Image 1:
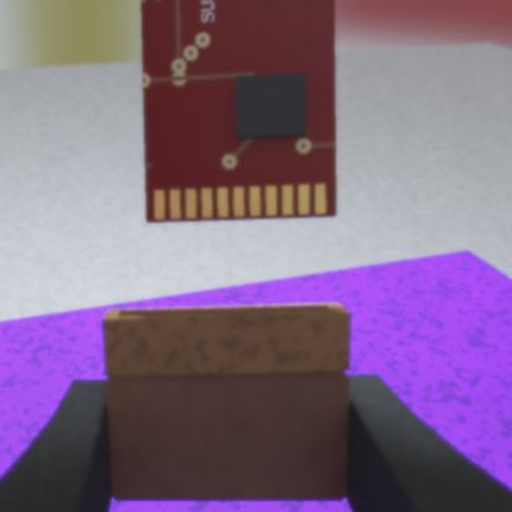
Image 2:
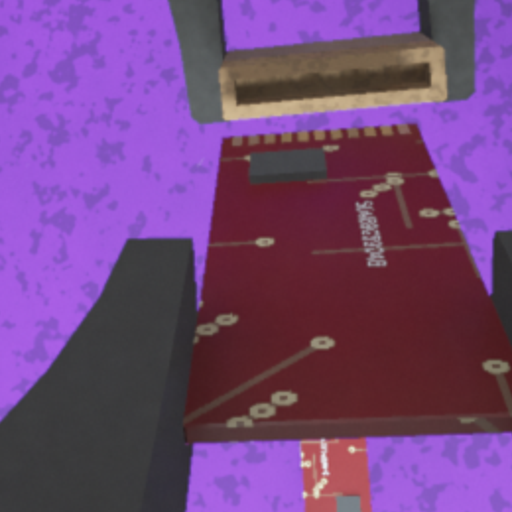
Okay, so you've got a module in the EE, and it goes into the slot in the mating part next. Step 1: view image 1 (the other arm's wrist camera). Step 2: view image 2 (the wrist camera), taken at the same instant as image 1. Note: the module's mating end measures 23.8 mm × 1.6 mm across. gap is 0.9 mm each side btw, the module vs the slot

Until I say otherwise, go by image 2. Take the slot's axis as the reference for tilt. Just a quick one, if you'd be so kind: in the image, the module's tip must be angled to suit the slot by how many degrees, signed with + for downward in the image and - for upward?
+8.0°

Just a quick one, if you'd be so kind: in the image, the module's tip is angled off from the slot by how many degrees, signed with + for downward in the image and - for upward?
-8.0°

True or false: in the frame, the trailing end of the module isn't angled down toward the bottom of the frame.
False

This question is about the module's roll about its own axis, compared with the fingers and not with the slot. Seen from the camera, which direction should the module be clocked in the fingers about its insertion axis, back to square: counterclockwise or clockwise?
clockwise

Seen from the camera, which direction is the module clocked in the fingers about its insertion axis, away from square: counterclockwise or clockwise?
counterclockwise

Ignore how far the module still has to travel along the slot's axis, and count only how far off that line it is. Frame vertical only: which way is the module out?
Toward the bottom

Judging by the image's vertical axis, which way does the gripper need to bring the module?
Up

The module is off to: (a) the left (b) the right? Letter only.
a
